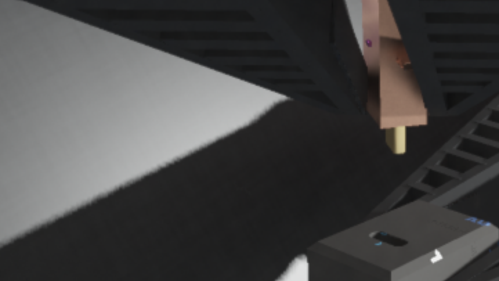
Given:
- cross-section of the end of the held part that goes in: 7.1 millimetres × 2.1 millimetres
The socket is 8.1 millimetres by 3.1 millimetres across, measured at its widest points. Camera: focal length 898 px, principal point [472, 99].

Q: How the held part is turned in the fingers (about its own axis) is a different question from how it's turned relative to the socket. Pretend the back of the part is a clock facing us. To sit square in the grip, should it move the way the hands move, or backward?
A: It should move the way the hands move, 20°.
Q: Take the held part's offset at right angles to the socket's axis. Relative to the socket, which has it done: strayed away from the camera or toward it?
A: toward
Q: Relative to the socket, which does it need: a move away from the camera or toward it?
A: away
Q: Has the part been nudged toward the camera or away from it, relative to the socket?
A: Toward it
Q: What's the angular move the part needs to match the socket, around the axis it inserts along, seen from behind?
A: 33 degrees counterclockwise
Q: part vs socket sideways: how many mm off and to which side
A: 1 mm, right
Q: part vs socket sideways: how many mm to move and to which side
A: 1 mm, left
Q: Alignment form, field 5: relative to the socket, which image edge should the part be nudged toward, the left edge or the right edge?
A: Left edge
